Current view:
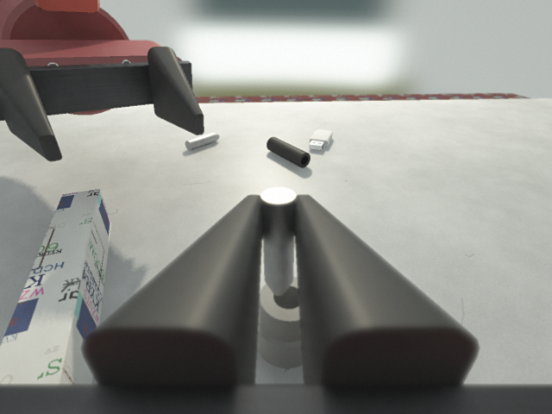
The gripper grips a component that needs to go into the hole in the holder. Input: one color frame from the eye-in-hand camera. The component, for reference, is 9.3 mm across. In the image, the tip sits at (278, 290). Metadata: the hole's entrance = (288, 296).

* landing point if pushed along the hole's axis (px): (278, 301)
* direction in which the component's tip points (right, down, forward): [0.01, 0.87, 0.49]
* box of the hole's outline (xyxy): [273, 285, 303, 309]
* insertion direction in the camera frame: [-0.02, 0.84, 0.54]
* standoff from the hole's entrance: 5.2 mm
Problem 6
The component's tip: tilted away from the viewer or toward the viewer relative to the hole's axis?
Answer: toward
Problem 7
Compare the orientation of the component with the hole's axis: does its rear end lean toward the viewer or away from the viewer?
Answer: away
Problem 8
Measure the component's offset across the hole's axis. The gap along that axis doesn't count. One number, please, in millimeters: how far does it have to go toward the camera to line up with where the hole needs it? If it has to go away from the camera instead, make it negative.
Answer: -2.3 mm
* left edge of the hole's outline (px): (273, 296)
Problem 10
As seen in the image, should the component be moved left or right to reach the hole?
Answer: Right
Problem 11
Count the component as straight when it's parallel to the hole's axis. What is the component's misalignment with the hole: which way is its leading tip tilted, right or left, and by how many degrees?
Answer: Right, 2 degrees
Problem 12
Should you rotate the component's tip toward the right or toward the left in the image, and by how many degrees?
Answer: Toward the left, 2°
